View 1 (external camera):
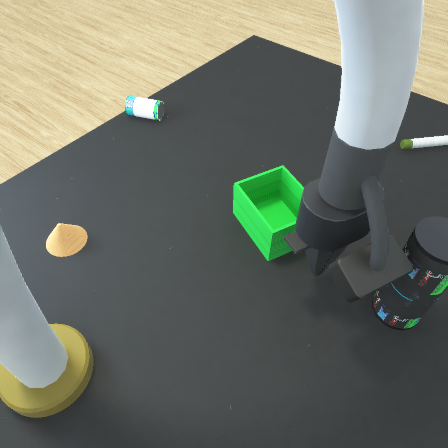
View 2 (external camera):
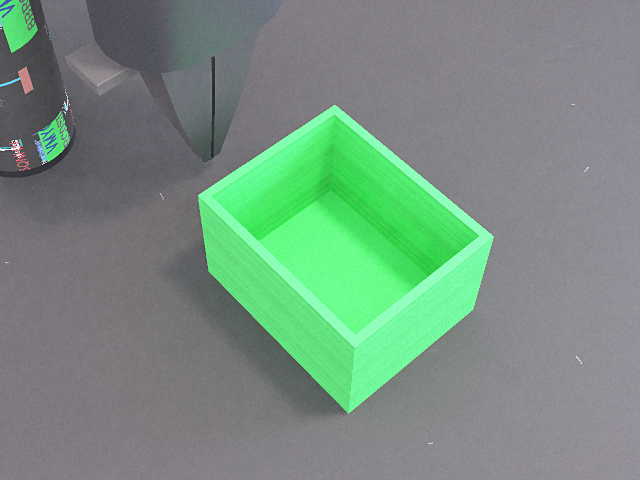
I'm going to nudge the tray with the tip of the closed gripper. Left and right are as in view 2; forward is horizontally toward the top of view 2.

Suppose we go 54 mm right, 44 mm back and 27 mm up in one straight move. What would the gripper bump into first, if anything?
The tray
